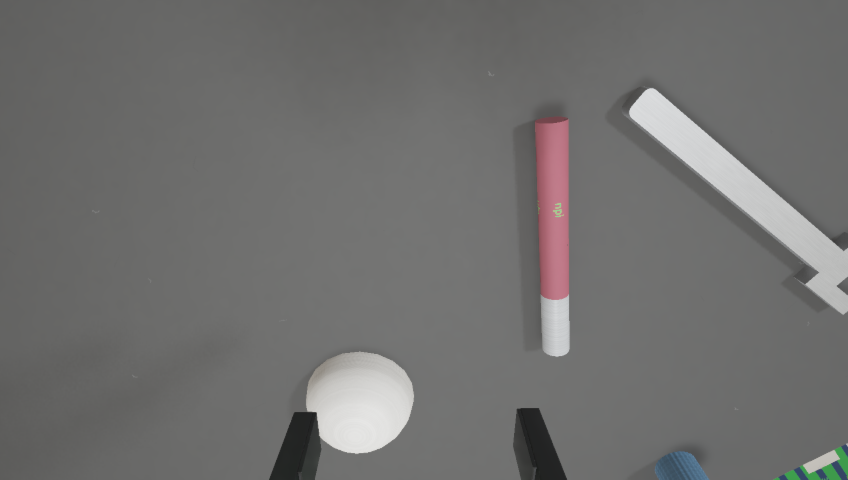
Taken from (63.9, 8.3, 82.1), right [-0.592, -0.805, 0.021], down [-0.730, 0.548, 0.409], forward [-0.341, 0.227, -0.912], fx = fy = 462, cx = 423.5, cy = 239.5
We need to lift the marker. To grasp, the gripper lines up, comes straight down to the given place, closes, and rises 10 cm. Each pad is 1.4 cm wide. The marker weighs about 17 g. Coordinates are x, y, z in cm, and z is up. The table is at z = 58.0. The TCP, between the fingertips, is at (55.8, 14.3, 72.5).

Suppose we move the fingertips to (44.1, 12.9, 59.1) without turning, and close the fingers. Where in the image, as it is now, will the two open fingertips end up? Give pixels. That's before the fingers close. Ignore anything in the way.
(502, 361) and (588, 360)

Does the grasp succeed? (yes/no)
no

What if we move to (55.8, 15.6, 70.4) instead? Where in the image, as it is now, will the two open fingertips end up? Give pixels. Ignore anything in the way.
(300, 396) and (467, 394)

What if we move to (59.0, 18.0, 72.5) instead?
(136, 424) and (337, 421)
